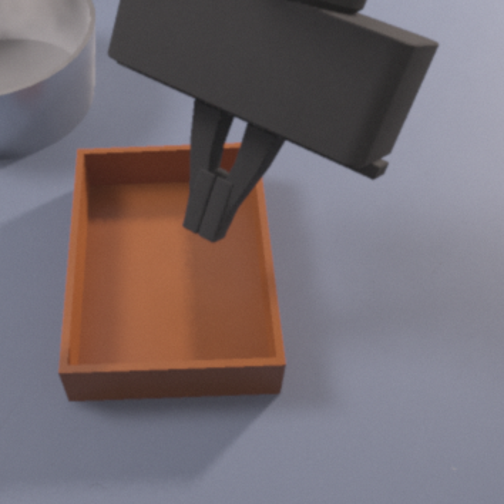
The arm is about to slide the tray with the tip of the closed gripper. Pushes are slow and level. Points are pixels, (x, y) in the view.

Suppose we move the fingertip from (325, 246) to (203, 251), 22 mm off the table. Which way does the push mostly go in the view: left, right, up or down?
left

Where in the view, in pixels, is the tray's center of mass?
(171, 267)

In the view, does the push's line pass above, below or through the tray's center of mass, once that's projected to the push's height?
Through it

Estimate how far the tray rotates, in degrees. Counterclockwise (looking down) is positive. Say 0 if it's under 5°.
0
